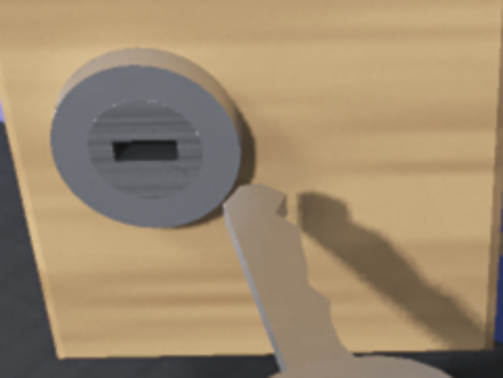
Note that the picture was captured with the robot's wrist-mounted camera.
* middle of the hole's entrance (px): (145, 150)
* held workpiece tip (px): (251, 194)
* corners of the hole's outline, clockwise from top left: (111, 140), (176, 139), (179, 160), (114, 161)
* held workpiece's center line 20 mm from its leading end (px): (293, 296)
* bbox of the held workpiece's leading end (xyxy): [240, 183, 261, 205]
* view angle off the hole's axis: 33°
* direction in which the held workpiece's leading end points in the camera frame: [-0.27, -0.66, 0.70]
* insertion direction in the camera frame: [-0.01, -0.71, 0.71]
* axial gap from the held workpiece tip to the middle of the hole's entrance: 9 mm
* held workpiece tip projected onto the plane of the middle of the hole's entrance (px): (254, 150)
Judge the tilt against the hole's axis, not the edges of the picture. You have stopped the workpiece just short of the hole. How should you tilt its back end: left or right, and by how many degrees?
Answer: Left, 15°
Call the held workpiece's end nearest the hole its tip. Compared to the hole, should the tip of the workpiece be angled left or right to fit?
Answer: Right.
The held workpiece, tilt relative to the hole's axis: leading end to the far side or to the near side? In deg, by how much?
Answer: 5° to the far side
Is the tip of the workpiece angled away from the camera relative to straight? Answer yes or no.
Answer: yes
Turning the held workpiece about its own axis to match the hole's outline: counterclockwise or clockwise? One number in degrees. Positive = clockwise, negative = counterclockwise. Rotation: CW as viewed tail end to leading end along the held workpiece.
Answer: -1
